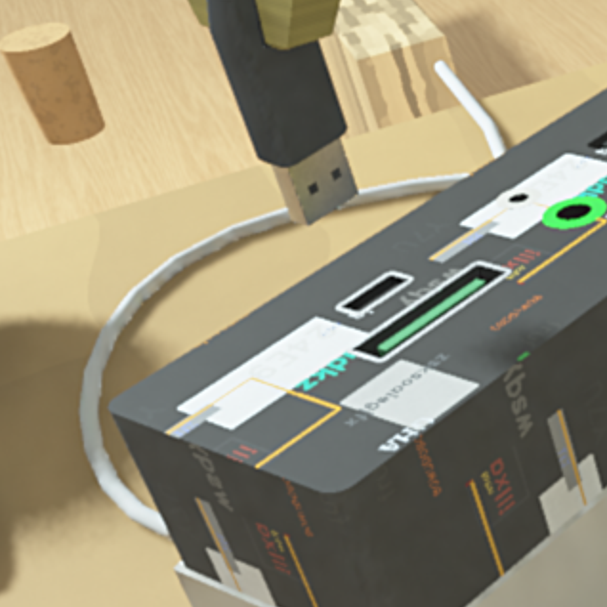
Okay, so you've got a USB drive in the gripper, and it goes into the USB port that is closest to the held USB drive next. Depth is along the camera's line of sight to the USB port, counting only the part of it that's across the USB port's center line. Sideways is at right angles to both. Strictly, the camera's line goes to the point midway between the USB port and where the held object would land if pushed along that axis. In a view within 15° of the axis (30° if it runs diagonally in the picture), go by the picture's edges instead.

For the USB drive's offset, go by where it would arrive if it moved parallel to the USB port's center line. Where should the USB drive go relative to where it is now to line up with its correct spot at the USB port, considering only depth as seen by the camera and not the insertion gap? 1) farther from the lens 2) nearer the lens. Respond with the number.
1

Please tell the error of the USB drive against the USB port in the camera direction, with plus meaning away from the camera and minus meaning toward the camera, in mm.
-2.6 mm

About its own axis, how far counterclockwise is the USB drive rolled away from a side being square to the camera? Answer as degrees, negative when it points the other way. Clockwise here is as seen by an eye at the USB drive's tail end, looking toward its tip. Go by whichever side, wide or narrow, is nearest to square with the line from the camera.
+34

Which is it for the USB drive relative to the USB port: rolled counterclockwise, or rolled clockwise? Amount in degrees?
0 deg

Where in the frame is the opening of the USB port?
(374, 293)

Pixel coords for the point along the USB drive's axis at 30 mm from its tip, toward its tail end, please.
(268, 45)

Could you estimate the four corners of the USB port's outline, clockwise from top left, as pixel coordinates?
(339, 307), (390, 274), (409, 279), (359, 313)

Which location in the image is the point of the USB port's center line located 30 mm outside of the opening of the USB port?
(322, 141)

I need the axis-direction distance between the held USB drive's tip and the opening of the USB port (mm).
19.4 mm
